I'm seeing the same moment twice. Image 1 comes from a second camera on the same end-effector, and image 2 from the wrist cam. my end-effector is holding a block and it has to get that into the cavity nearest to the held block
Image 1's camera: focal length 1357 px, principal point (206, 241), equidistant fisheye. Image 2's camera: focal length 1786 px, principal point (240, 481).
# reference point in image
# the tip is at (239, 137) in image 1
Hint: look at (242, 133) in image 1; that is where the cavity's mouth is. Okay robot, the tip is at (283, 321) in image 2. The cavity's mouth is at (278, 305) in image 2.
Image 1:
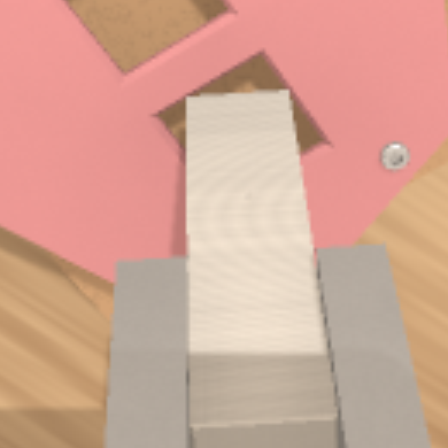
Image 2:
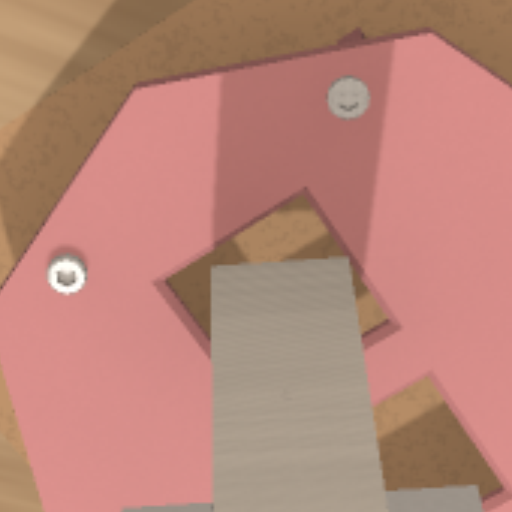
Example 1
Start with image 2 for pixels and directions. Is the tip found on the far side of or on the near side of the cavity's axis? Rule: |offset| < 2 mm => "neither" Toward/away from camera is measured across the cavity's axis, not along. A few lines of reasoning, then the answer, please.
Image 2: tip at (283, 321), cavity at (278, 305)
Image 1: tip at (239, 137), cavity at (242, 133)
Let g be the gap along the axis, d the offset away from image 2's camera, and s the offset to the right in image 2
s ≈ 0.5 mm
In image 2 it looks 1.8 mm out along the axis: 0.43 g + 0.9 d = 1.8
In image 1 it looks 0.5 mm out along the axis: 0.52 g - 0.85 d - 0.05 s = 0.5
Solving: g = 2.4 mm, d = 0.9 mm
So: neither

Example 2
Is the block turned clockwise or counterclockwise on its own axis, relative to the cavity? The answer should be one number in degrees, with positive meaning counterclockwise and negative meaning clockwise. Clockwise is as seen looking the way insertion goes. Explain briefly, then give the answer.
Across its tip, its midline runs from (215, 325) to (350, 316)
Matched to the cavity, that would run from (226, 354) to (340, 287)
So it's rolled about 30° clockwise
So: -30

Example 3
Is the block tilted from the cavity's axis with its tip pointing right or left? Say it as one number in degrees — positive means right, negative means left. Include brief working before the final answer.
Tip at (283, 321)
30 mm back along its center line: (294, 465)
If it were straight, that would be at (290, 455)
The difference has a component of 4.3 px right
At about 10.15 px/mm, that's 4.3 / 10.15 = 0.4 mm
Its back end leans asin(0.4 / 30) = 1° that way, so its tip points left
So: -1

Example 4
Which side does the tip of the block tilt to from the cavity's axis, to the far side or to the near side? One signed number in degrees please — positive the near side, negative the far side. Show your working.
Tip at (283, 321)
30 mm back along its center line: (294, 465)
If it were straight, that would be at (290, 455)
The difference has a component of 9.9 px to the far side
At about 8.73 px/mm, that's 9.9 / 8.73 = 1.1 mm
Its back end leans asin(1.1 / 30) = 2° that way, so its tip points to the near side
So: +2
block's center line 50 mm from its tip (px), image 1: (256, 341)
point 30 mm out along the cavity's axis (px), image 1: (254, 248)
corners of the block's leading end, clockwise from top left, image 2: (210, 264), (348, 255), (352, 375), (220, 383)
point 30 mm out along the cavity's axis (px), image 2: (284, 436)
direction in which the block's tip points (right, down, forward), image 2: [-0.02, -0.55, 0.83]
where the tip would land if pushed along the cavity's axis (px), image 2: (282, 311)
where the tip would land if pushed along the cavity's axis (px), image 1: (238, 128)

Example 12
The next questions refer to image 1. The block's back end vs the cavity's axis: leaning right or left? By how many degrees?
left, 1 degree
